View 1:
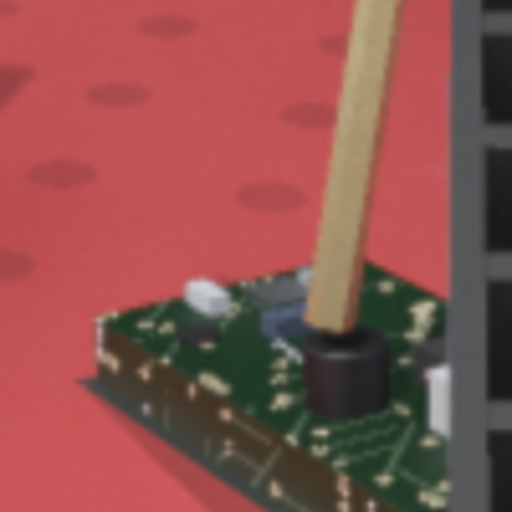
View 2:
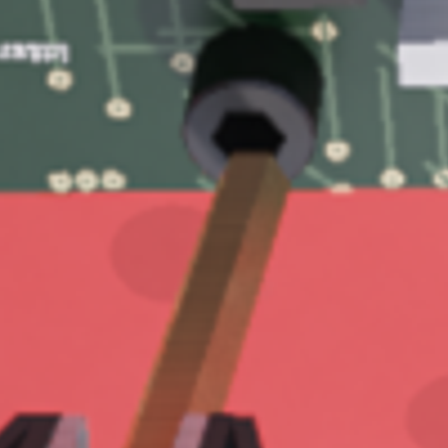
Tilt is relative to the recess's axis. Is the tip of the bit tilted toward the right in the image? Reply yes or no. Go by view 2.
yes

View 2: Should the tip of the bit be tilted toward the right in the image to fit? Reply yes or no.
no

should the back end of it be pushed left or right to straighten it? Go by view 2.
right

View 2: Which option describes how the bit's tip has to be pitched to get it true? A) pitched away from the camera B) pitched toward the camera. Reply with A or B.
B

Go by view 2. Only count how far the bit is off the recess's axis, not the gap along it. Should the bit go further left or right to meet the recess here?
left

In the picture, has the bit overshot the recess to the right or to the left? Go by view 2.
It has overshot to the right.

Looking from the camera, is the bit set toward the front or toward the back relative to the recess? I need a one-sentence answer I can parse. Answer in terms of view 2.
It is set toward the back.

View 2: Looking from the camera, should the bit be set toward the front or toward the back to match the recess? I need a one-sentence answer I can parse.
It should be set toward the front.
